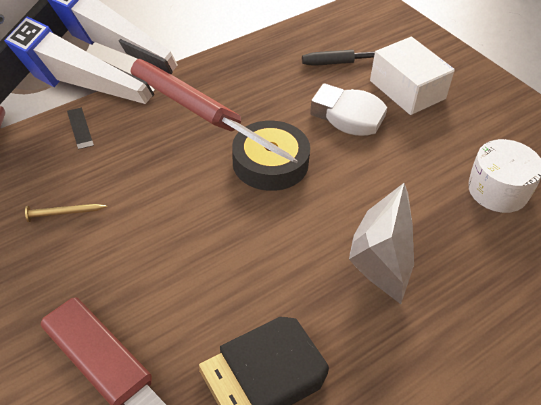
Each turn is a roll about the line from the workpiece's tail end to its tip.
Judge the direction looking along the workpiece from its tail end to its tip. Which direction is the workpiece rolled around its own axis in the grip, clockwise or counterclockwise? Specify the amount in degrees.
25° clockwise
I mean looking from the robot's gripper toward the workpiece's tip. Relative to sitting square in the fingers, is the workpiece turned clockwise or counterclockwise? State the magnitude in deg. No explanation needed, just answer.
25° clockwise
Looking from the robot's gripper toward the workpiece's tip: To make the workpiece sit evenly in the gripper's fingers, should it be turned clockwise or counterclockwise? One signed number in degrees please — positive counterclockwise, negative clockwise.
25
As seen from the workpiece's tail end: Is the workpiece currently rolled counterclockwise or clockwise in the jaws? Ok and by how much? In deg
25° clockwise
